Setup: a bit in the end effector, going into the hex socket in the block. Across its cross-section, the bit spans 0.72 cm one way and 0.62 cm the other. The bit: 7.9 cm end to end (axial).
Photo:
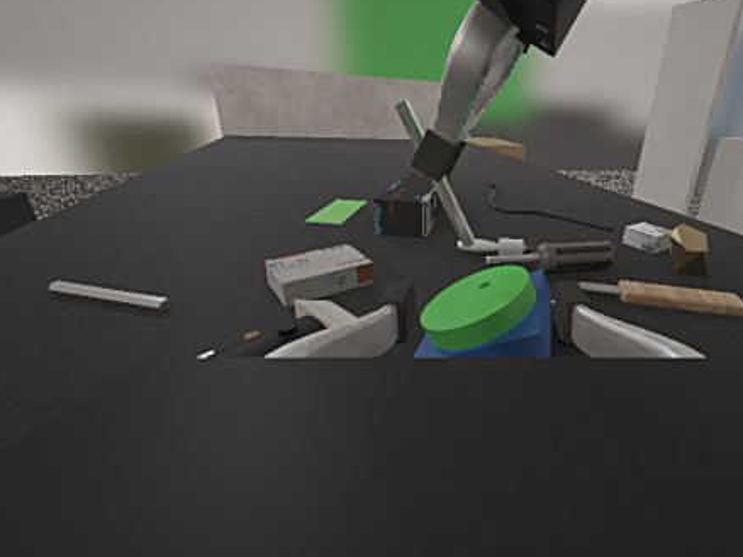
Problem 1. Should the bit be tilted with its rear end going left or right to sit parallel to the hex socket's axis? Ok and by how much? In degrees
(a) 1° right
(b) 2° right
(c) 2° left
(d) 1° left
b
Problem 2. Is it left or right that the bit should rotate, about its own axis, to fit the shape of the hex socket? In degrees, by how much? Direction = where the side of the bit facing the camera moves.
Hard to tell from this view: somewhere between 32° left and 28° right. A closer look or another angle would help.
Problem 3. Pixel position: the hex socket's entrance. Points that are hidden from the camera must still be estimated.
(485, 284)
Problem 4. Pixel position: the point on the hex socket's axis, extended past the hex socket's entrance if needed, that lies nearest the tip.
(466, 244)
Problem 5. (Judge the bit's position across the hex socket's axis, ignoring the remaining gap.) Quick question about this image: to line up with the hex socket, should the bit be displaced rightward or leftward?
It should be displaced leftward.
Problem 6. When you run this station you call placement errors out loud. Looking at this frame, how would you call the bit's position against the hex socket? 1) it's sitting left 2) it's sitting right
2
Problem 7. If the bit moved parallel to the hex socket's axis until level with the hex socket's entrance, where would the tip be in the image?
(488, 285)
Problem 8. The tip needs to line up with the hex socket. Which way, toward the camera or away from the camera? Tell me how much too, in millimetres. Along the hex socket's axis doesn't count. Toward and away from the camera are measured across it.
Can't tell exactly from this view: probably between 1 mm away and 13 mm away. A closer look or another angle would help.
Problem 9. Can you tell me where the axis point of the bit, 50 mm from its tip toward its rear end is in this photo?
(428, 158)
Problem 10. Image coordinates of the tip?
(470, 244)
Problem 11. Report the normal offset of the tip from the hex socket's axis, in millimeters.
4 mm
